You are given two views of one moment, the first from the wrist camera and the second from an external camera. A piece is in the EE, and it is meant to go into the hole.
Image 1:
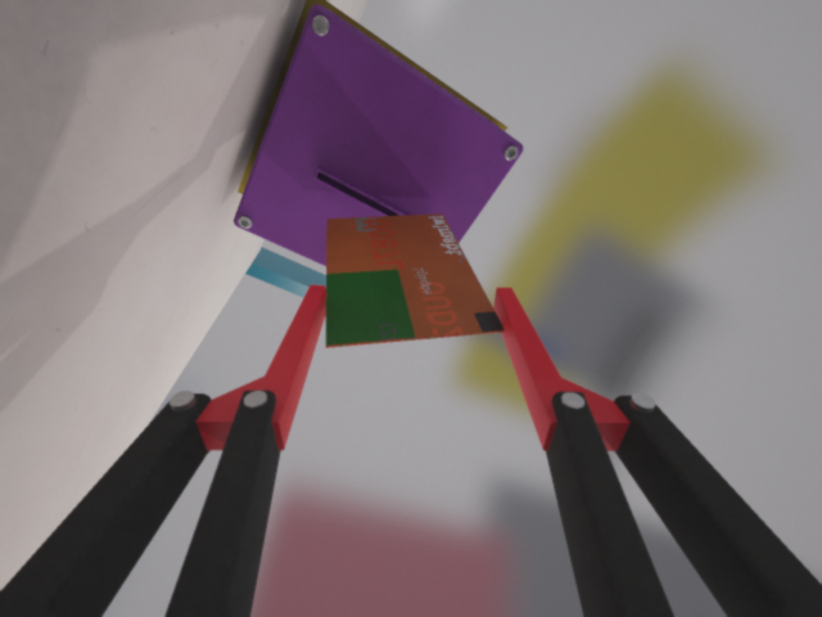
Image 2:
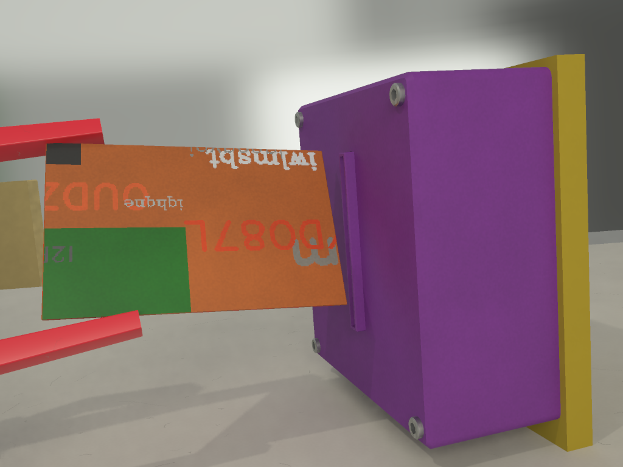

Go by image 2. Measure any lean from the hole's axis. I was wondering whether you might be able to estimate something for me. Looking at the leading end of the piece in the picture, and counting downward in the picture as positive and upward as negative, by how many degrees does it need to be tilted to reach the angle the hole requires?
-5°
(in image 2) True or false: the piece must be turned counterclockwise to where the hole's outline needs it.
False
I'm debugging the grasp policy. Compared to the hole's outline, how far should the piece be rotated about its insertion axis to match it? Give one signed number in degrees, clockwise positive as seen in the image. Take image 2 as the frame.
29°
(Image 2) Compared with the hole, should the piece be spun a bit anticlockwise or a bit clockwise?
clockwise
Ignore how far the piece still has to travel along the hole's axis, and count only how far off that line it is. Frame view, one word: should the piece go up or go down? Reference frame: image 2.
down
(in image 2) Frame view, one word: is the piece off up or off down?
up
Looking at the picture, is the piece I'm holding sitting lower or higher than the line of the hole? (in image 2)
higher
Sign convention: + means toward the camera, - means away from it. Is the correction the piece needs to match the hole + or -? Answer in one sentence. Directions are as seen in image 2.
The correction is -.
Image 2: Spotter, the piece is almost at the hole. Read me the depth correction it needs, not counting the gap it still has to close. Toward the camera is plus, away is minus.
-2 mm
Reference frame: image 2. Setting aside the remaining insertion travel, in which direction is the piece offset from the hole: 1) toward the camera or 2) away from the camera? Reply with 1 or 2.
1
